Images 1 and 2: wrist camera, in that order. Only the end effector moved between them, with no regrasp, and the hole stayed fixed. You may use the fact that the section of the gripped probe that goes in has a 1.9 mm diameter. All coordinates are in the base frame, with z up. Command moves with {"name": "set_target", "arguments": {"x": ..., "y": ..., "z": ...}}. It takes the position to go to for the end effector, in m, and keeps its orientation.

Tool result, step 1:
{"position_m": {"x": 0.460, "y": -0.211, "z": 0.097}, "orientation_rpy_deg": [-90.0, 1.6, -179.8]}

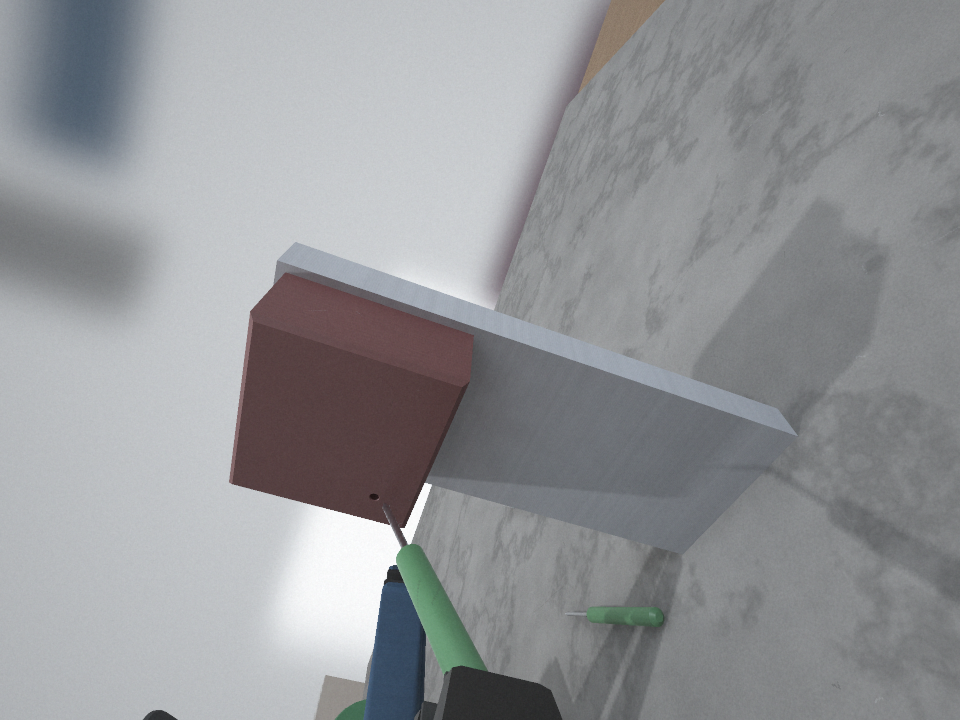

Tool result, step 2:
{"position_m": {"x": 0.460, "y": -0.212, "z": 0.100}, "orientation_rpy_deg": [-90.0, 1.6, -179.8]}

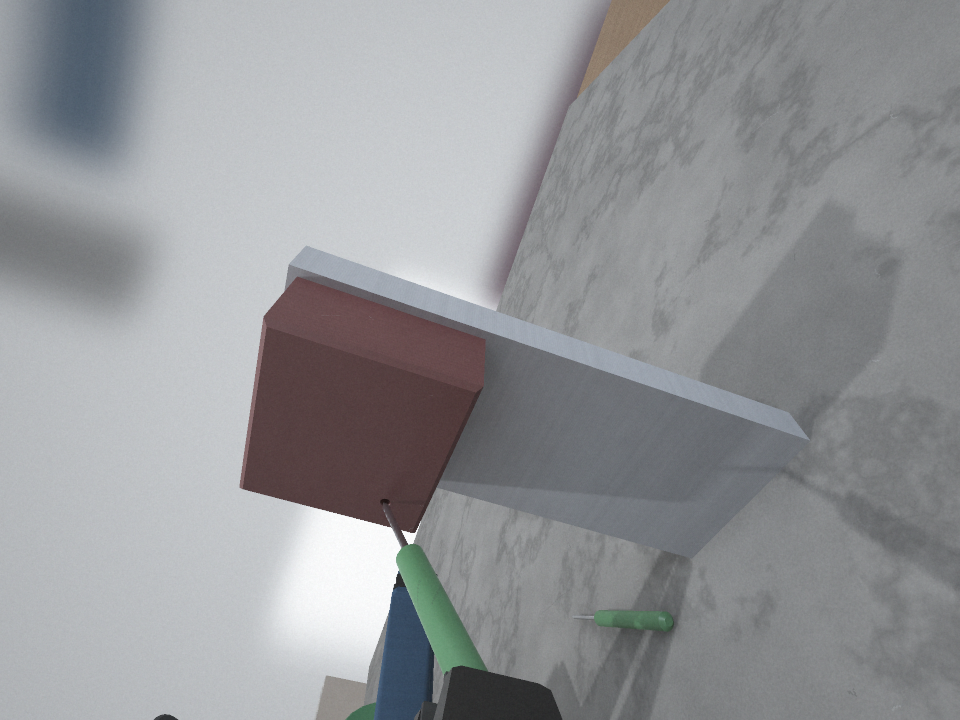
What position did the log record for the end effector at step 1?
{"x": 0.460, "y": -0.211, "z": 0.097}
